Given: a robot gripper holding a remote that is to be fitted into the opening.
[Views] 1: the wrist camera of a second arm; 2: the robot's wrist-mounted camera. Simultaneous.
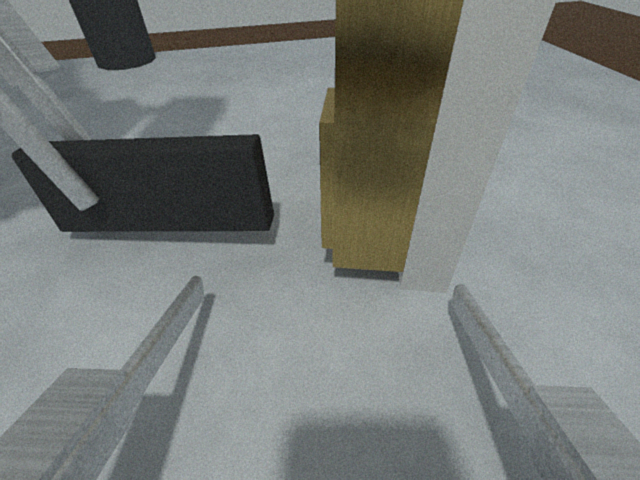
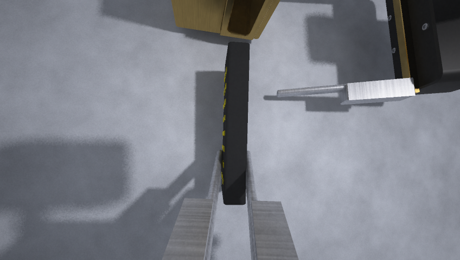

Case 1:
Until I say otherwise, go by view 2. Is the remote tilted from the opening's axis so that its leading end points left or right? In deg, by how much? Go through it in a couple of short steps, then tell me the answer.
Leading end at (235, 55)
50 mm back along its center line: (234, 115)
If it were straight, that would be at (232, 114)
The difference has a component of 1.1 px right
At about 1.22 px/mm, that's 1.1 / 1.22 = 0.9 mm
Its back end leans asin(0.9 / 50) = 1° that way, so its leading end points left
Answer: Left, 1 degree

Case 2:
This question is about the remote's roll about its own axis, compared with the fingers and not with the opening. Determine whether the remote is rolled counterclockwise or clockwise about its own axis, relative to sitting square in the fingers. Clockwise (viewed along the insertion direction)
Clockwise

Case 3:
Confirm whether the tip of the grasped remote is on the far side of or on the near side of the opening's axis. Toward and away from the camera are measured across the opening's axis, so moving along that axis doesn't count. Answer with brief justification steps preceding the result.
View 2: leading end at (235, 55), opening at (244, 15)
View 1: leading end at (264, 185), opening at (324, 172)
Let g be the gap along the axis, d the offset away from view 2's camera, and s the offset to the right in view 2
s ≈ -5.8 mm
In view 2 it looks 28.9 mm out along the axis: 0.79 g + 0.62 d + 0.01 s = 28.9
In view 1 it looks 7.0 mm across the axis (down is positive): 0.93 d + 0.37 s = 7.0
Solving: g = 28.9 mm, d = 9.8 mm
Answer: Far side

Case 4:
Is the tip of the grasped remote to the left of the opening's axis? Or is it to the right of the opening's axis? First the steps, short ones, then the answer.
Leading end at (235, 55), opening at (244, 15)
Gap along the axis ≈ 29.0 mm
Pushed straight in, it lands at (237, 23)
Its miss has a component of 7.0 px left
Scale that way ≈ 1.22 px/mm
Offset = 7.0 / 1.22 = 5.7 mm
Answer: Left

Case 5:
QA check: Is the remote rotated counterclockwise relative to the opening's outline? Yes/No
Yes

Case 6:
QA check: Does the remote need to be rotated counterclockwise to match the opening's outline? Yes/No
No

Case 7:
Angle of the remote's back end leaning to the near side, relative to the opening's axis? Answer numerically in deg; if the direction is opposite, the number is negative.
-4

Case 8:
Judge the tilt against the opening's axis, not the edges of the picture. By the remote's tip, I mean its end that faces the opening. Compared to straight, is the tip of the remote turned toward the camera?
Yes
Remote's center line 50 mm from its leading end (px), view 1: (166, 186)
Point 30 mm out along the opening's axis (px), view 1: (257, 169)
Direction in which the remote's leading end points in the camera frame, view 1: [0.99, 0.00, -0.11]
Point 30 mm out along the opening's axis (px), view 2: (243, 50)
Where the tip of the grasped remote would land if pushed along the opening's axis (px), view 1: (325, 188)

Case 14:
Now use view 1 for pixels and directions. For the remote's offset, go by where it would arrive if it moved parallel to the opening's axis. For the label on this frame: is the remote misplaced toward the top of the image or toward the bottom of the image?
Bottom

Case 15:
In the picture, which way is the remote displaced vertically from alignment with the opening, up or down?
Down

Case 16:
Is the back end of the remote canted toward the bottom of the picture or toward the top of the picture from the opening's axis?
Down

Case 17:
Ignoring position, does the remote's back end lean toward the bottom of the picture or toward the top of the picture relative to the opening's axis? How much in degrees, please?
Down, 4 degrees
